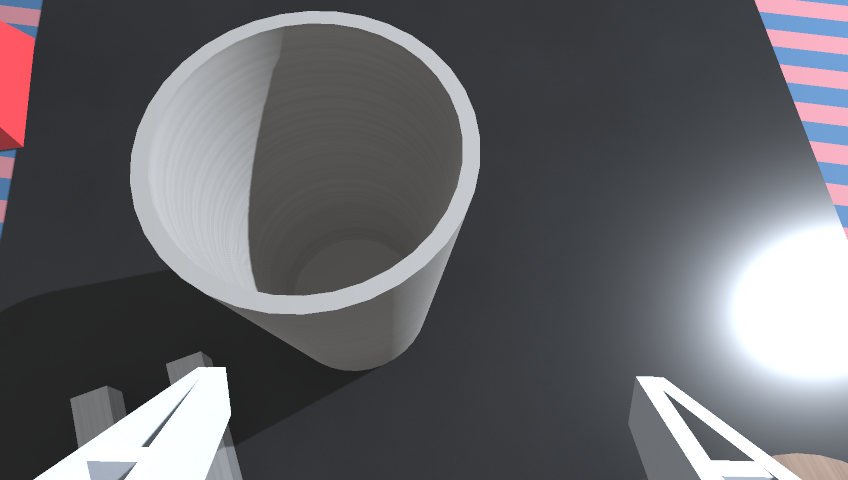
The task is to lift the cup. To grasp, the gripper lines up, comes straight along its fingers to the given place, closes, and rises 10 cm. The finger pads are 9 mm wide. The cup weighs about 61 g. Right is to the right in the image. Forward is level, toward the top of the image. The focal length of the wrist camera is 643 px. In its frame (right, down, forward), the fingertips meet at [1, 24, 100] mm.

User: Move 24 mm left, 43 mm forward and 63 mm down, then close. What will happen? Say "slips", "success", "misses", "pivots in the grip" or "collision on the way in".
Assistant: success

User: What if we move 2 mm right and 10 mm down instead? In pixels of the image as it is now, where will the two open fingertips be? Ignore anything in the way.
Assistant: [259, 401] and [628, 410]

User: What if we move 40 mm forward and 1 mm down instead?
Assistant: [256, 170] and [601, 176]

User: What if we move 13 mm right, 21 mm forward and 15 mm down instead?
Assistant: [331, 291] and [663, 298]

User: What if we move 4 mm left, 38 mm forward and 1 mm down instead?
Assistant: [231, 178] and [579, 185]
